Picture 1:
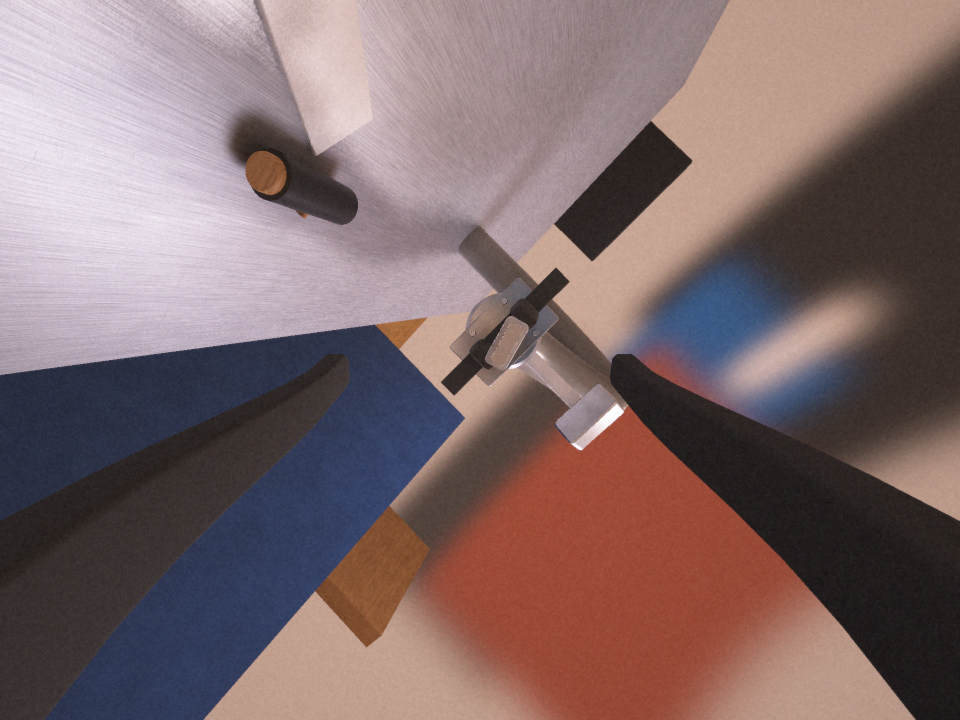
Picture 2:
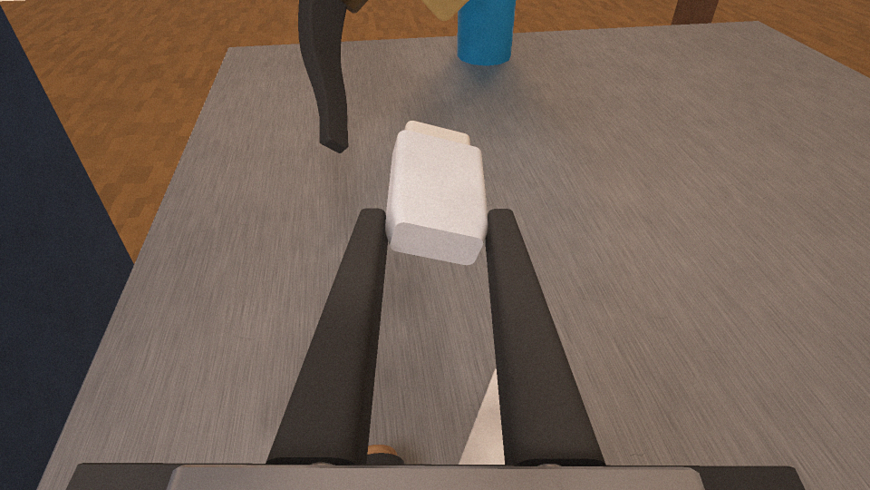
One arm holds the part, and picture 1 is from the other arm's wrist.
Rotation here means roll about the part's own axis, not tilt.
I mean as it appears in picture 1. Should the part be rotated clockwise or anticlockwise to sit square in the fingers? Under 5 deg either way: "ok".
Clockwise
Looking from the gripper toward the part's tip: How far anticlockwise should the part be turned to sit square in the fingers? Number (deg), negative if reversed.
16
